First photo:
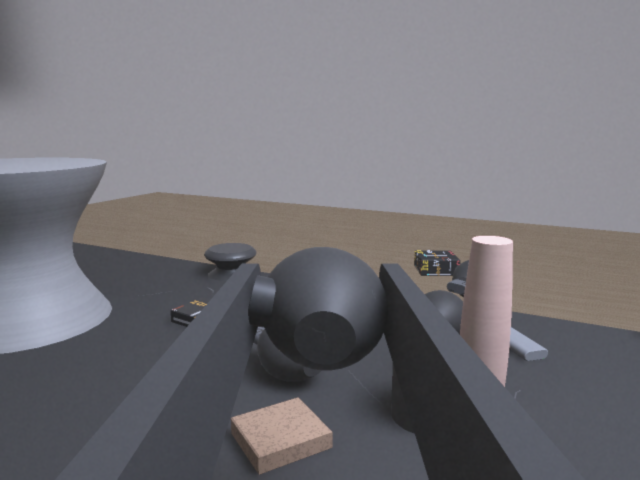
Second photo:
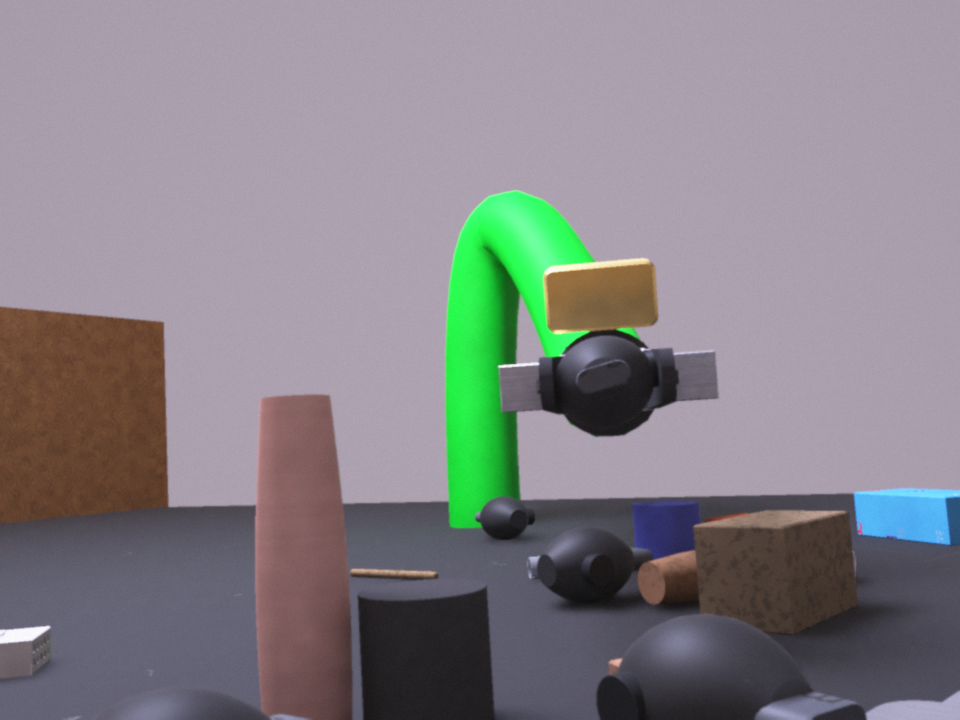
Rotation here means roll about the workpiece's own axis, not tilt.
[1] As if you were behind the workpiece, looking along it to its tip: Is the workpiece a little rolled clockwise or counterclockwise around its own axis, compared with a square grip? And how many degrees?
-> 13 degrees clockwise
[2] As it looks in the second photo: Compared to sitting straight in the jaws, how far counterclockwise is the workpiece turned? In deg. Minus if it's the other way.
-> +13
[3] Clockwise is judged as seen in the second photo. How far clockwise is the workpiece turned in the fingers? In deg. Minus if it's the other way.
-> -13
